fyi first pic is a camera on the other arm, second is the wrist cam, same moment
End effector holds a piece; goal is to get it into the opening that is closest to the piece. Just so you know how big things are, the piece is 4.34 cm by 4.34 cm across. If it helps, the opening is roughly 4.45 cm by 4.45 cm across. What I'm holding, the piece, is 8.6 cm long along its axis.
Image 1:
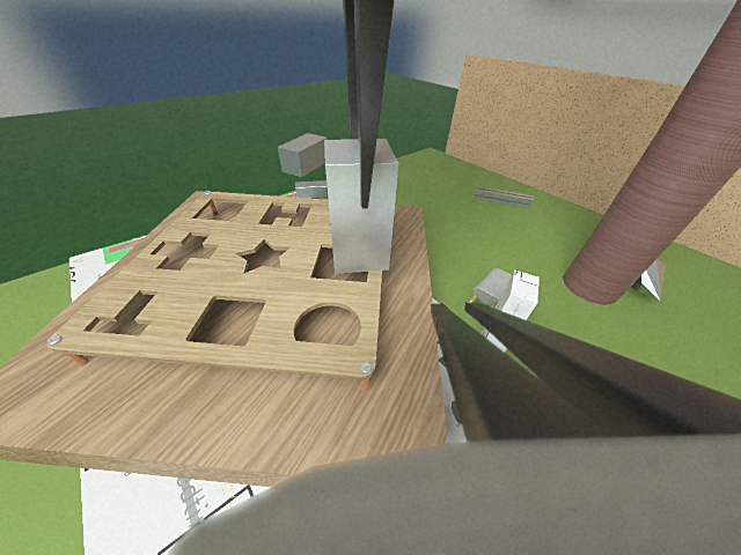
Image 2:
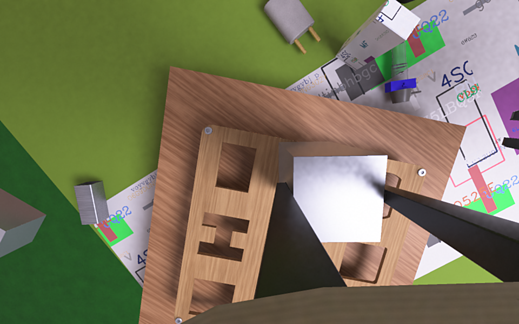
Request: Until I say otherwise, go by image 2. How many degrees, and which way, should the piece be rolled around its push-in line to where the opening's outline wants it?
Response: 12° clockwise.
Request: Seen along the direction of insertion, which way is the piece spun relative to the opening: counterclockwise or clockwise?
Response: It's spun counterclockwise.
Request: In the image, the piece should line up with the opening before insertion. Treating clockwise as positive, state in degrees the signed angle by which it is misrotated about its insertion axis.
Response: -12°
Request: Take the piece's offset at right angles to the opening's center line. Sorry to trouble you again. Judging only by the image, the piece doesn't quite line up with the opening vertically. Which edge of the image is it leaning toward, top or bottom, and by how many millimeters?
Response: Top, 14 mm
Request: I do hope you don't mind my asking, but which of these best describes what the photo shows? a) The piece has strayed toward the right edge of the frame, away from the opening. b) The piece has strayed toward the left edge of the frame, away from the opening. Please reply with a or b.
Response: b
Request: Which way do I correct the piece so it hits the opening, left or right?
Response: right
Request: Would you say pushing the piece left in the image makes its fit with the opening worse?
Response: Yes
